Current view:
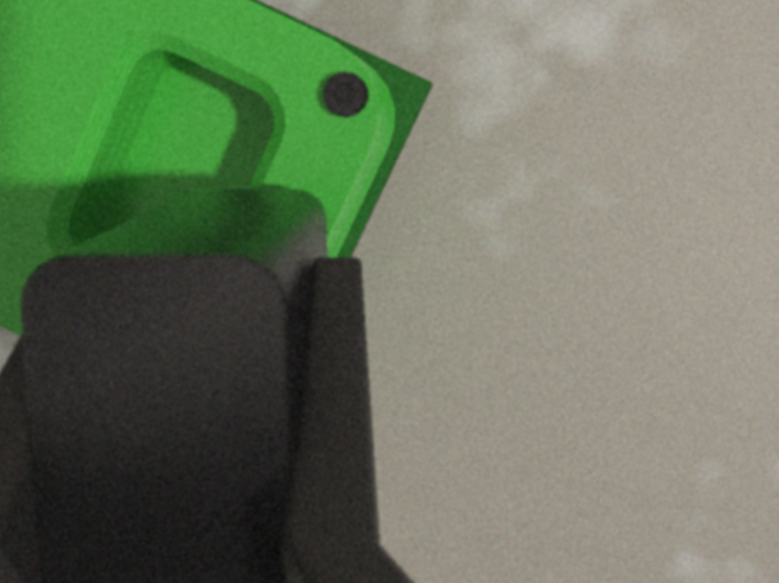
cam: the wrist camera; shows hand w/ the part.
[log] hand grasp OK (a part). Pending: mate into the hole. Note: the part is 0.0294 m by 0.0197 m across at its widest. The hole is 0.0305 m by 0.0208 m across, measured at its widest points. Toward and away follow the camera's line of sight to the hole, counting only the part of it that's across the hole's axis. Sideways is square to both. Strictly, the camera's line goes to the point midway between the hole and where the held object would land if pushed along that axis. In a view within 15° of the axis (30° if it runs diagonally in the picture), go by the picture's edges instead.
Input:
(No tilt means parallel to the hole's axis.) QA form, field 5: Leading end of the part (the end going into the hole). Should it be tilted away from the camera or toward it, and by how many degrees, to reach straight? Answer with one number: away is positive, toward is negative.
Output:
-4°

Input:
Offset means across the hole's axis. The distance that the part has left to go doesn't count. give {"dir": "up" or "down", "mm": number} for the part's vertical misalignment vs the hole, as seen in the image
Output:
{"dir": "down", "mm": 19}

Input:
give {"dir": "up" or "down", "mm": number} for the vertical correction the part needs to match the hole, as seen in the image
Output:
{"dir": "up", "mm": 19}

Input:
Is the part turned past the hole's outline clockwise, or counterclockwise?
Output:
counterclockwise

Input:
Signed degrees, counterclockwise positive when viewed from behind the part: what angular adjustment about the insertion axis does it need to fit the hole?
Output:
-25

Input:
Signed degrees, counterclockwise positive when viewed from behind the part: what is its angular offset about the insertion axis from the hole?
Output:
+25

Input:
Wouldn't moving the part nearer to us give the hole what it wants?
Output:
No

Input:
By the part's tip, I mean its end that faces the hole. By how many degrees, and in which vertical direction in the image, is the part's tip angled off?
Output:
5° up

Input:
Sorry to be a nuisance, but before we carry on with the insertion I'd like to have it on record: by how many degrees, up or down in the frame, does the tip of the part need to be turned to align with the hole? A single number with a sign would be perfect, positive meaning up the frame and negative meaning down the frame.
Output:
-5°

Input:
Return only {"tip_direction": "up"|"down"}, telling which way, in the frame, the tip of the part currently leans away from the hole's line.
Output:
{"tip_direction": "up"}
